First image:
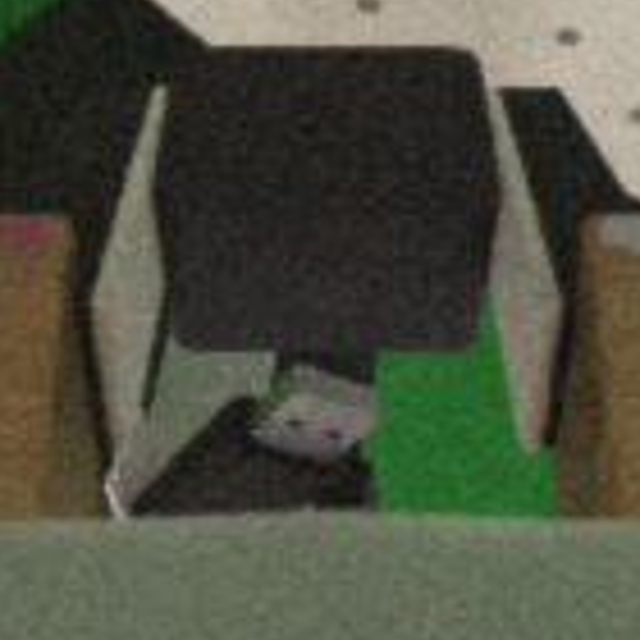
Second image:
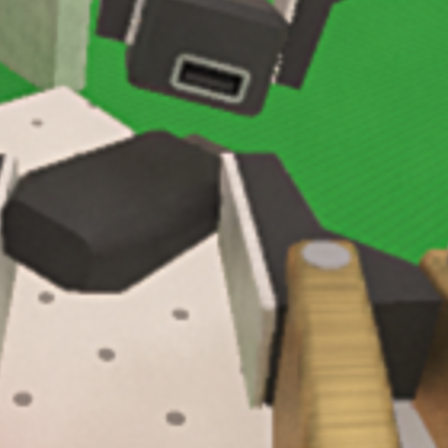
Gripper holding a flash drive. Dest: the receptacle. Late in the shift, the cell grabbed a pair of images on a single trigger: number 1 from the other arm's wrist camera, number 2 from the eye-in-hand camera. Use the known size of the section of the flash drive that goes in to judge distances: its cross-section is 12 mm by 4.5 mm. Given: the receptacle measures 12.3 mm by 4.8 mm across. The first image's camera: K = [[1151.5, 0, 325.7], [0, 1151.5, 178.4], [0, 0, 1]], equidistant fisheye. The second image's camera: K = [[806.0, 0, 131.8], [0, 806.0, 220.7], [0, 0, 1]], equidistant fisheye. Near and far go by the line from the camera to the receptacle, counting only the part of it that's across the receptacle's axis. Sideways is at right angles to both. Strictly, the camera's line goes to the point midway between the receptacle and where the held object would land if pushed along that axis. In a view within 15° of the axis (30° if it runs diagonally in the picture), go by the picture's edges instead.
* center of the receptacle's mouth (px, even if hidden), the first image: [343, 241]
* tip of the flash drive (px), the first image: [339, 391]
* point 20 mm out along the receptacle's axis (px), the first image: [341, 365]
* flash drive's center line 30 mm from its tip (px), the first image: [222, 497]
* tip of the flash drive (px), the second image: [223, 161]
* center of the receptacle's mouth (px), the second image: [210, 78]
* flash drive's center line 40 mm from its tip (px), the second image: [80, 228]
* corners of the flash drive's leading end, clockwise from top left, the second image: [194, 131], [261, 164], [251, 190], [186, 157]
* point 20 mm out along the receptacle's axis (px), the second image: [223, 112]
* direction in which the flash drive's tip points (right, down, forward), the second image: [0.50, -0.25, 0.83]
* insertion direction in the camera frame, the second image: [-0.02, -0.44, 0.90]
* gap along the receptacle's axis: 31 mm
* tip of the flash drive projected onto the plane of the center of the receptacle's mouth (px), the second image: [203, 99]
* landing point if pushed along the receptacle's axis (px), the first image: [342, 210]
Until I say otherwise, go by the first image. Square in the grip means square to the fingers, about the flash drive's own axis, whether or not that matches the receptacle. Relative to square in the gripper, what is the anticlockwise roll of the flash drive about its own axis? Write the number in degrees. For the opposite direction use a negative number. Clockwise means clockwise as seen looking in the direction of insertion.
-19.0
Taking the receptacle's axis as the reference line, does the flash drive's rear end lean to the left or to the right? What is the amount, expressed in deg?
left, 32.0°
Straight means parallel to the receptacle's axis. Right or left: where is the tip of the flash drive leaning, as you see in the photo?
right
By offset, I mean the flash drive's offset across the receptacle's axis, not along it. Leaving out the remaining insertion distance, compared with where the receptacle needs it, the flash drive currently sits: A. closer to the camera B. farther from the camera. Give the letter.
B
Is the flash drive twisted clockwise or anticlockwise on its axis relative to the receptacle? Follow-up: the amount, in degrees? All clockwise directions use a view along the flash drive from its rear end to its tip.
clockwise, 1.4°
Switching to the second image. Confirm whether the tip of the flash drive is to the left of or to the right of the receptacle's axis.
left
